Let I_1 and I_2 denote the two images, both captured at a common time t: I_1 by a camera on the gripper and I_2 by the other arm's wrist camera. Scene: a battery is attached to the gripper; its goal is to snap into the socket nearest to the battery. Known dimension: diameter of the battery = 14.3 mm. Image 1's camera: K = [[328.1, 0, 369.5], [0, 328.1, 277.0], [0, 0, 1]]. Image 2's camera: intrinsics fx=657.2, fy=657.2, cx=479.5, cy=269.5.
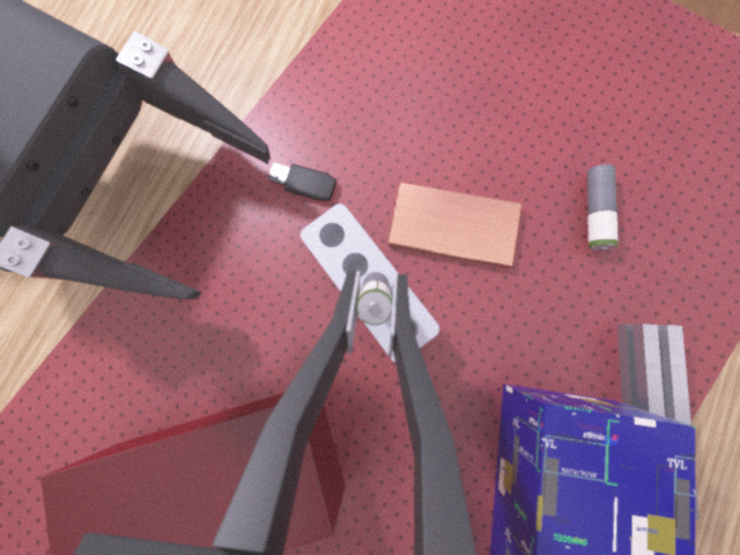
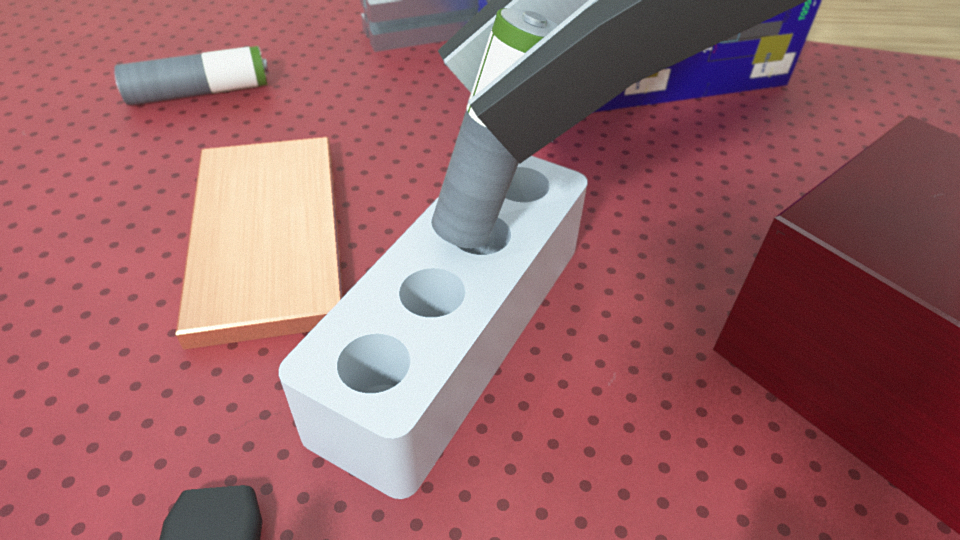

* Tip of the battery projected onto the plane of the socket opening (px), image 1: (376,285)
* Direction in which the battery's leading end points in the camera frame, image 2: [-0.30, 0.75, 0.59]
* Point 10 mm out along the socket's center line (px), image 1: (378,295)
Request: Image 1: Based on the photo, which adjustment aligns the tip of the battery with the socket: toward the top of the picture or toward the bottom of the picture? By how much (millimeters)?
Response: Down, 6.1 mm
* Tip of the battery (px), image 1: (376,284)
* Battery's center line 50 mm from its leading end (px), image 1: (374,308)
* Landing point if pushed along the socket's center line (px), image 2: (460,244)
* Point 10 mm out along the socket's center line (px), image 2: (481,202)
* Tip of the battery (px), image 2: (460,230)
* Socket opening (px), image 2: (480,233)
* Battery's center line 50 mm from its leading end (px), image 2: (533,22)
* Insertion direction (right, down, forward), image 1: [0.05, 0.15, 0.99]
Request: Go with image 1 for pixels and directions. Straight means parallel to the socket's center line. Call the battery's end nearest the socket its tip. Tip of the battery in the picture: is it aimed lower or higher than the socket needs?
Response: higher
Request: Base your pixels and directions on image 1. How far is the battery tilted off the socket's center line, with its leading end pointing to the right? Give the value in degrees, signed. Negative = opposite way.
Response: -1
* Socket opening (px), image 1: (379,296)
